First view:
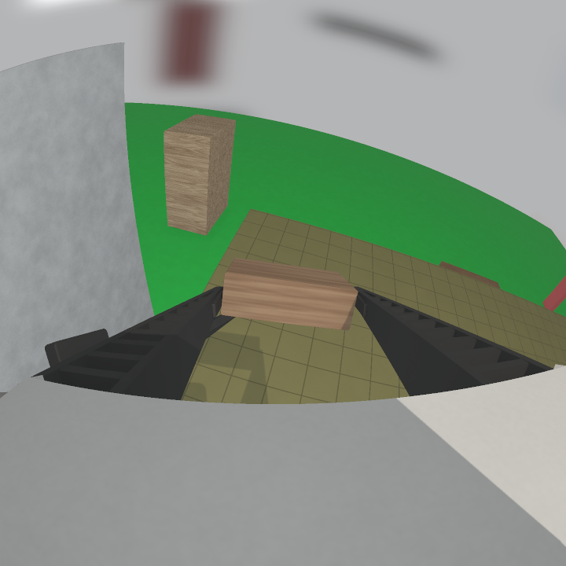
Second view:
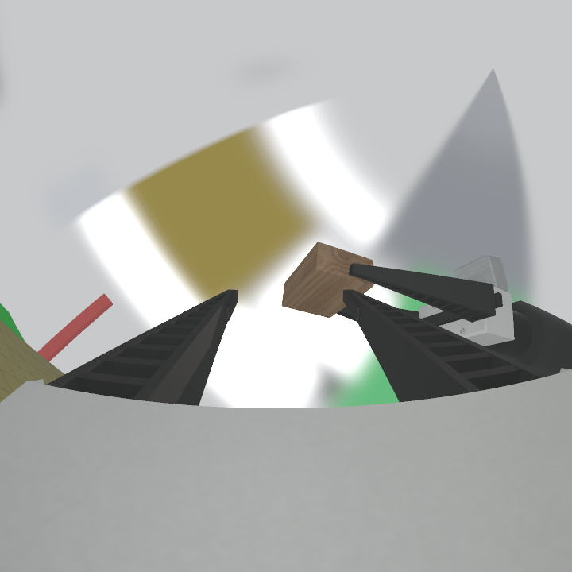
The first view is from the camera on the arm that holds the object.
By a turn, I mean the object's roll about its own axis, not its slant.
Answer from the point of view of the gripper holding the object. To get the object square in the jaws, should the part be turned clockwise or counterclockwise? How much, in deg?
Counterclockwise, 8°
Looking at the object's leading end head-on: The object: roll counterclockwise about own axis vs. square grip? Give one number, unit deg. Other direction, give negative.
8
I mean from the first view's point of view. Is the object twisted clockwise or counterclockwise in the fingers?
Clockwise
